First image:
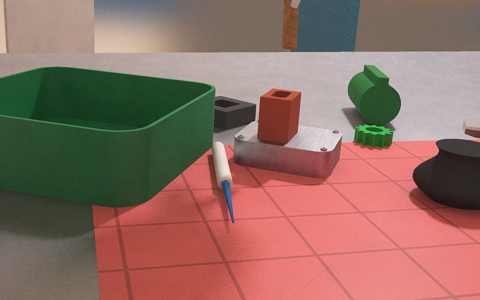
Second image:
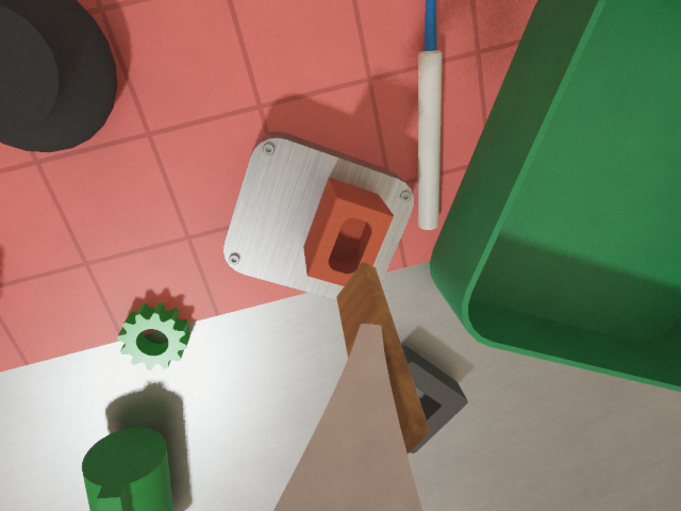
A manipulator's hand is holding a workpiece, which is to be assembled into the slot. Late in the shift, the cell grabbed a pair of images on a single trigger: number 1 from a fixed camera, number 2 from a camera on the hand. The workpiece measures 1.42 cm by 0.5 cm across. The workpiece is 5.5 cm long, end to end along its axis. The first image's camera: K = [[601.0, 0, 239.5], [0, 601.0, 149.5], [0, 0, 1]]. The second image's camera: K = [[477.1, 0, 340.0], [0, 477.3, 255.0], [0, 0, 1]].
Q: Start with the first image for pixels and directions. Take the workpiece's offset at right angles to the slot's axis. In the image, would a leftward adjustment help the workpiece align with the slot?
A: Yes

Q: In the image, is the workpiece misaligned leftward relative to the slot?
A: No

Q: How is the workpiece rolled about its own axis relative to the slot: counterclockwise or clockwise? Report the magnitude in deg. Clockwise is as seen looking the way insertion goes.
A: clockwise, 10°

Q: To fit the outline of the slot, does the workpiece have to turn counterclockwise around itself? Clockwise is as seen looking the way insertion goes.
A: yes

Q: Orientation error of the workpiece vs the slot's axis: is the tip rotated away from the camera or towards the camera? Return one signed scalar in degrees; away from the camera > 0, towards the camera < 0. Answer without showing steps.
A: -11

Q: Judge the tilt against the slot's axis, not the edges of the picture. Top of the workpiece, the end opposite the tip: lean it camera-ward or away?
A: Camera-ward

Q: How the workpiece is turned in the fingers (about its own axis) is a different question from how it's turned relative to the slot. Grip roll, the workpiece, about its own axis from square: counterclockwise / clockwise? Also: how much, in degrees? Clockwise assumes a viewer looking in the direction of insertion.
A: clockwise, 31°

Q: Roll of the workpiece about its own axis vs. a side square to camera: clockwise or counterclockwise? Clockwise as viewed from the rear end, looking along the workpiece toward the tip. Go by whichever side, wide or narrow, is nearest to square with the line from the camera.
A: clockwise
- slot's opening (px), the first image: [281, 94]
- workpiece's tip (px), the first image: [289, 49]
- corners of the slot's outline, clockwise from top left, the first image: [269, 96], [277, 90], [292, 92], [285, 98]
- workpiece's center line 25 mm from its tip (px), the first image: [291, 10]
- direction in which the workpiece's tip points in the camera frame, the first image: [-0.04, 0.99, 0.12]
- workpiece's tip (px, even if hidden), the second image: [355, 281]
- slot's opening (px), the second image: [350, 246]
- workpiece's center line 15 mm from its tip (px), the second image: [364, 315]
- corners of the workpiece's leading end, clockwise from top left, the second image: [362, 263], [372, 267], [348, 299], [339, 295]
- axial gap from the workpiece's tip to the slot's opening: 30.4 mm
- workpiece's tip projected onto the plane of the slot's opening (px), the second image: [342, 243]
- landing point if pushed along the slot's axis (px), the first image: [285, 94]

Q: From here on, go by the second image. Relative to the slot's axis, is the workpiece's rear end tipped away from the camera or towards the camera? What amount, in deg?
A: away, 10°

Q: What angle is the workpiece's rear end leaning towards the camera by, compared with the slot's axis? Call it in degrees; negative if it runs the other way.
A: -10
